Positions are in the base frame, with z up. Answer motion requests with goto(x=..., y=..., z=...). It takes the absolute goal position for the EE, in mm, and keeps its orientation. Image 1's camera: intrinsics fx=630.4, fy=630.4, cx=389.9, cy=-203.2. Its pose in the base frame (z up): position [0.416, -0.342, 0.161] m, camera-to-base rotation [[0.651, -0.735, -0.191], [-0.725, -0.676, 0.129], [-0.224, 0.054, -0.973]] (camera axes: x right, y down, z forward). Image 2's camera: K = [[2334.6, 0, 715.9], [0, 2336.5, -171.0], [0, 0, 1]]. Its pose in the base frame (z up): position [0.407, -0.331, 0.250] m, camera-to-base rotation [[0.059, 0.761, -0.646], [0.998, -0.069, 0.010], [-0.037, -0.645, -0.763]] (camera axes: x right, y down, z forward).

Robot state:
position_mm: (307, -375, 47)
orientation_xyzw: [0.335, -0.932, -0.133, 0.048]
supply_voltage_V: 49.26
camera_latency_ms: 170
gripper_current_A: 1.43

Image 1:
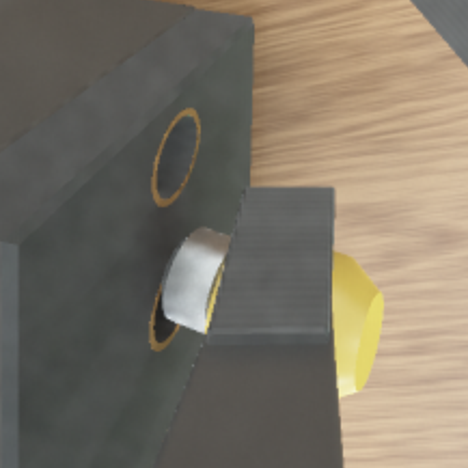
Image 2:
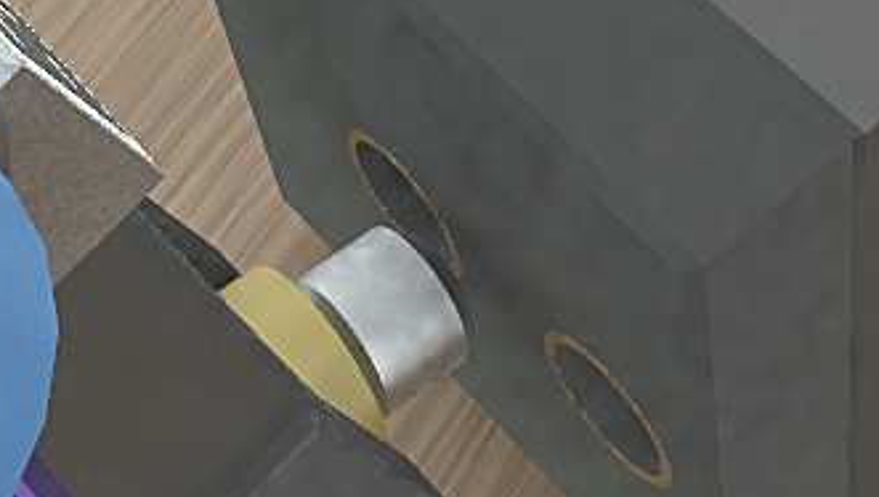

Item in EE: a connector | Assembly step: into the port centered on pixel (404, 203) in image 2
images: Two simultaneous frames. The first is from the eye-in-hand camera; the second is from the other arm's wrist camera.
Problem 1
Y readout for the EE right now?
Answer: -375
